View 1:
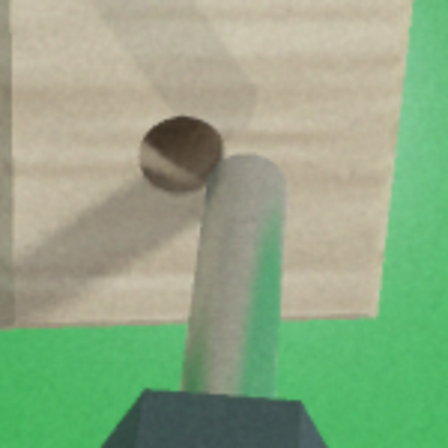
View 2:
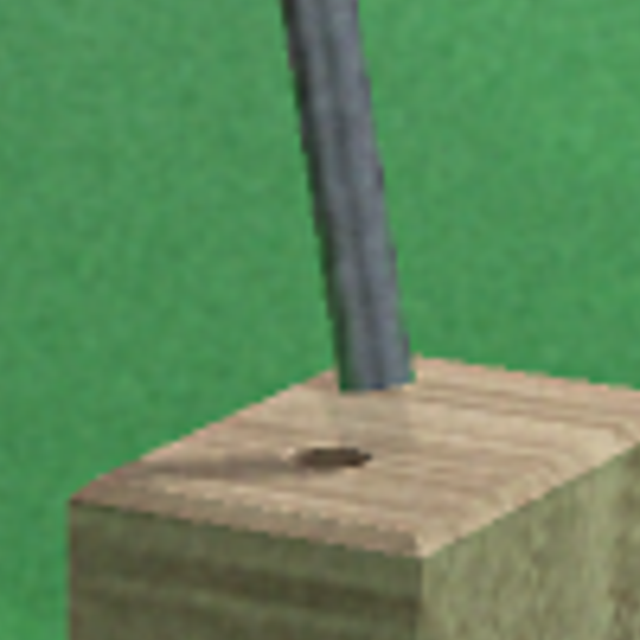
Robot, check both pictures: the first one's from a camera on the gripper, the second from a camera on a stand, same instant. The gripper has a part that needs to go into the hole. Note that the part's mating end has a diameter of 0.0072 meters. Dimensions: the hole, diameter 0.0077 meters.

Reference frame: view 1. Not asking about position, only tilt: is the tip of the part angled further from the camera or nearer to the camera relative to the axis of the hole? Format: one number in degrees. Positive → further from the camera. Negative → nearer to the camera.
5

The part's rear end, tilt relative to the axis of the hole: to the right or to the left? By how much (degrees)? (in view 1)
Left, 11°

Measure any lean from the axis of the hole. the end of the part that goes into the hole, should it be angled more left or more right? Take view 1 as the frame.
left

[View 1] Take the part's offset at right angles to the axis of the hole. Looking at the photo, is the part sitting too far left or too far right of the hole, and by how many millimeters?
Too far right, 5 mm

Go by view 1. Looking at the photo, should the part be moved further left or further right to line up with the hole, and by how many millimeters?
Further left, 5 mm

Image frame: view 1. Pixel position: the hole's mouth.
[180, 156]

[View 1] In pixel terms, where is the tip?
[247, 190]

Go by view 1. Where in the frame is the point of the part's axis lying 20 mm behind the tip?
[235, 307]

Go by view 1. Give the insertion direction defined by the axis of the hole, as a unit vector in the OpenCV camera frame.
[-0.20, -0.62, 0.76]

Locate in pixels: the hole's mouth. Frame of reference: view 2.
[327, 457]

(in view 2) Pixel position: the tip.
[377, 385]

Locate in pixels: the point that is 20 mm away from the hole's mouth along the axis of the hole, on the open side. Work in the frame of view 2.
[330, 249]

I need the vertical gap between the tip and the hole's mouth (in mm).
8 mm

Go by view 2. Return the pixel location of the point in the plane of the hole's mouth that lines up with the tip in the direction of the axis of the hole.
[376, 463]

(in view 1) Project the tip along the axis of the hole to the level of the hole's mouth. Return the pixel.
[234, 149]

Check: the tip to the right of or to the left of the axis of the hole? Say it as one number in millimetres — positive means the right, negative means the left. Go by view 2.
5

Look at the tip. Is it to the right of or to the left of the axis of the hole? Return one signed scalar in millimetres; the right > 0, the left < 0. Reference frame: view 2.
5
